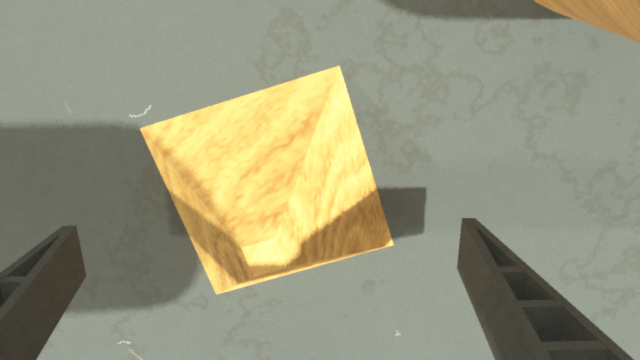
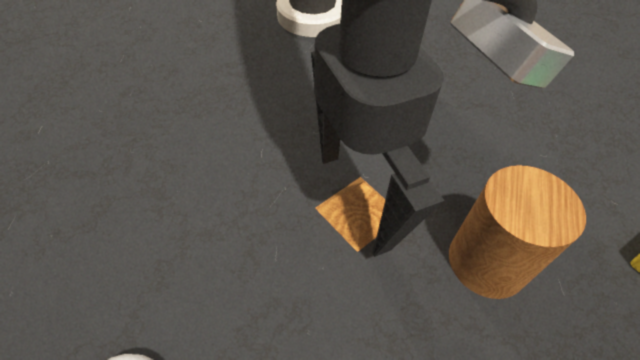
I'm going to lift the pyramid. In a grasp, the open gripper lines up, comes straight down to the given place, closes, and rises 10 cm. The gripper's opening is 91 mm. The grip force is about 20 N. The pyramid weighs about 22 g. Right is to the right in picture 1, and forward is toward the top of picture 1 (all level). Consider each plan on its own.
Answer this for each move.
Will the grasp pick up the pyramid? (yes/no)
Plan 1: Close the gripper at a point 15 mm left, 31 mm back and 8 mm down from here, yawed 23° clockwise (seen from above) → no
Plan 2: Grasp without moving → no
